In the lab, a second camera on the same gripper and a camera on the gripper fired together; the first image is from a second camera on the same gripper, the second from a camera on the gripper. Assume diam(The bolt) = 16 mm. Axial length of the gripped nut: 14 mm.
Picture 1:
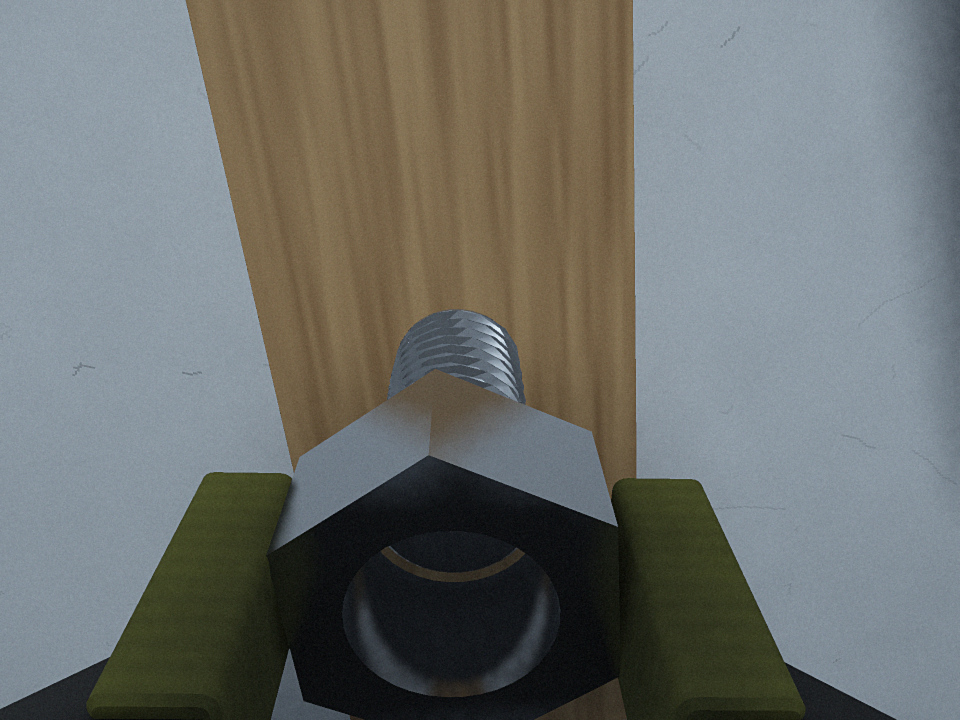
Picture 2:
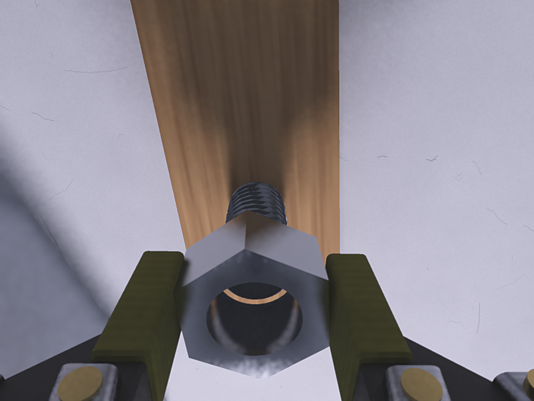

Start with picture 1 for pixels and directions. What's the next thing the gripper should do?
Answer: It's lined up and straight, so guide it straight on.
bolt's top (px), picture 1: (454, 510)
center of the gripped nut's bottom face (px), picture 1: (454, 511)
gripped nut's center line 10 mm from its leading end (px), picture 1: (452, 586)
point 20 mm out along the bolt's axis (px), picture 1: (450, 684)
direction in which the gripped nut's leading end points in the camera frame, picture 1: [-0.02, -0.43, 0.90]
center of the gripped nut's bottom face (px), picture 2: (255, 272)
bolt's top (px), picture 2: (255, 272)
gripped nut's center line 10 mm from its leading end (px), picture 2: (254, 306)
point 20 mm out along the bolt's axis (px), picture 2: (254, 350)
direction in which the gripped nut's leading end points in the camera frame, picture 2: [-0.02, -0.43, 0.90]
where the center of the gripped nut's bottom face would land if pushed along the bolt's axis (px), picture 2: (255, 272)
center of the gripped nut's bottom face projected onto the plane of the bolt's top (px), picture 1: (454, 510)
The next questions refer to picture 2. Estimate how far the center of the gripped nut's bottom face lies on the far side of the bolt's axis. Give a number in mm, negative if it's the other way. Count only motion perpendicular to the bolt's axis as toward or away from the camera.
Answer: 0.0
